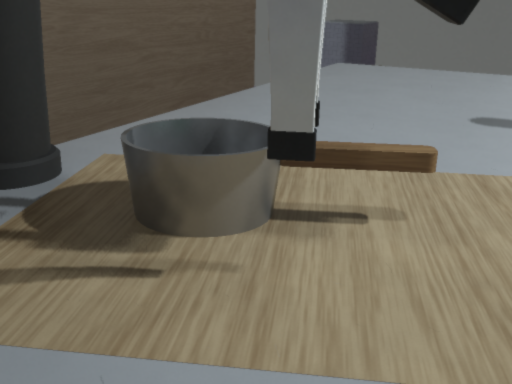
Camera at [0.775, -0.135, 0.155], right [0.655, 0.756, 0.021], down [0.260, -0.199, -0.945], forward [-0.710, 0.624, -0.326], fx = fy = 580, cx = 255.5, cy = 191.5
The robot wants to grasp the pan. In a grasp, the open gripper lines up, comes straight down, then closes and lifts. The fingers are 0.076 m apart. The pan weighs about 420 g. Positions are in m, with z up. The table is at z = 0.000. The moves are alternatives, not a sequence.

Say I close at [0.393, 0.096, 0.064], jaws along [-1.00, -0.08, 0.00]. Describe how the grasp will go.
The fingers miss it, and close on air.

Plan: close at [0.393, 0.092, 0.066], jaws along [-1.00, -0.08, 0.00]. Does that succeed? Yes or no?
No
